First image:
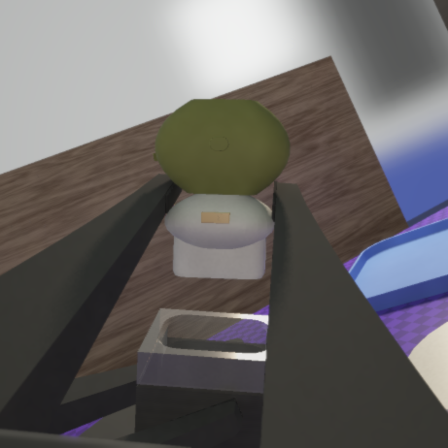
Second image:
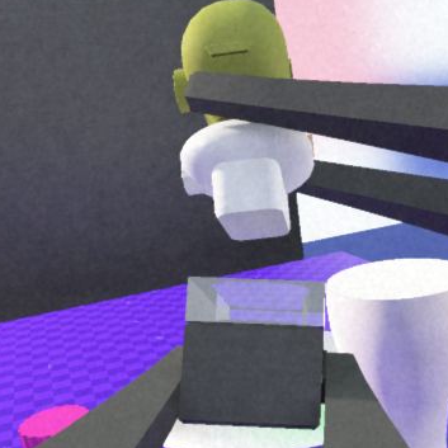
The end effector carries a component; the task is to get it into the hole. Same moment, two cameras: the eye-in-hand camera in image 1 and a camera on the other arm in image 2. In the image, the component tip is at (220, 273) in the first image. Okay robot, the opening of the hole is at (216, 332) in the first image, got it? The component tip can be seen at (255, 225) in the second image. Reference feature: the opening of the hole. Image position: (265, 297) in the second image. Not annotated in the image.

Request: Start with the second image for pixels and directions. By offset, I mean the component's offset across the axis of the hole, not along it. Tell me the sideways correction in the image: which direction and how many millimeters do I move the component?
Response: Right, 3 mm

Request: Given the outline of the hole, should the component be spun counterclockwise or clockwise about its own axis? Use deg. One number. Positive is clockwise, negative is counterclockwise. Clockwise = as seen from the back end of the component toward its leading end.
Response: -1

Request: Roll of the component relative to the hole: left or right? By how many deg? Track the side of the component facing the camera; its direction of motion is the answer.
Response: left, 1°

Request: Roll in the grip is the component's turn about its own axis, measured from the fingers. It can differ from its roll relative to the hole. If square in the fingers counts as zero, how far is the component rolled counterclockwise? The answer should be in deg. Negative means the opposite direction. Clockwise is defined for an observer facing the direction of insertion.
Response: 0

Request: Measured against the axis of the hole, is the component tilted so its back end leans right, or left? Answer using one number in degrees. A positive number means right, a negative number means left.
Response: -8

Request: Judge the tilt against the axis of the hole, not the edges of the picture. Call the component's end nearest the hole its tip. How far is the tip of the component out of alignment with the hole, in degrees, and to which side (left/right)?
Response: 8 degrees, right

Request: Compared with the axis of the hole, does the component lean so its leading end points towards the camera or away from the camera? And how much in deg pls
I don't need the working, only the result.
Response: away, 1°
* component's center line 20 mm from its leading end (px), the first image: (222, 189)
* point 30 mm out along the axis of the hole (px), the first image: (223, 208)
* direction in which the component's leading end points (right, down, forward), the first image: [-0.03, 1.00, -0.03]
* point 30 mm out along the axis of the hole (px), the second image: (273, 145)
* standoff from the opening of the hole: 14 mm
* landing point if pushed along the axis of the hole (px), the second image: (251, 296)
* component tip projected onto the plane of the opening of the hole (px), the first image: (217, 327)
